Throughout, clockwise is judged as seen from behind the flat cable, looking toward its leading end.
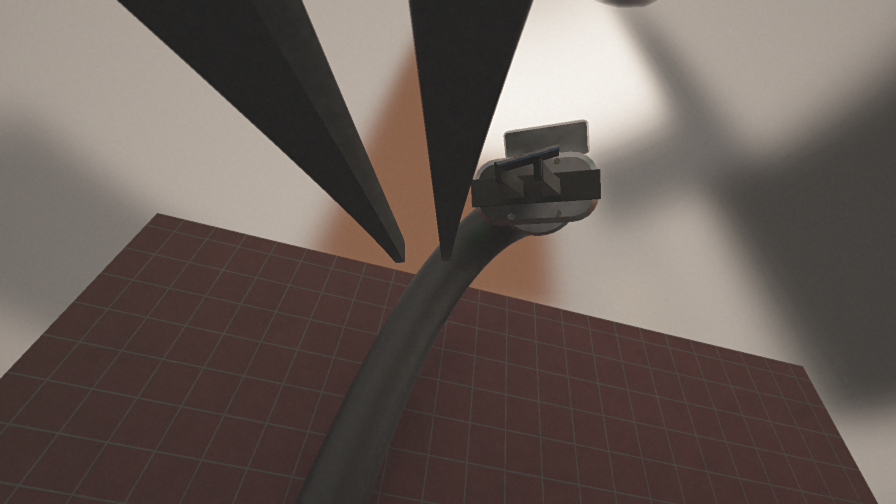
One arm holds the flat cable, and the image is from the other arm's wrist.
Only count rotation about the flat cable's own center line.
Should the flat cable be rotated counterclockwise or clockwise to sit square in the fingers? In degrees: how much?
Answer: counterclockwise, 11.1°
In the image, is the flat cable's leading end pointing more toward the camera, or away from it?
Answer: toward
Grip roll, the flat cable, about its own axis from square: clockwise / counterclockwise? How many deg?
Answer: clockwise, 11.1°
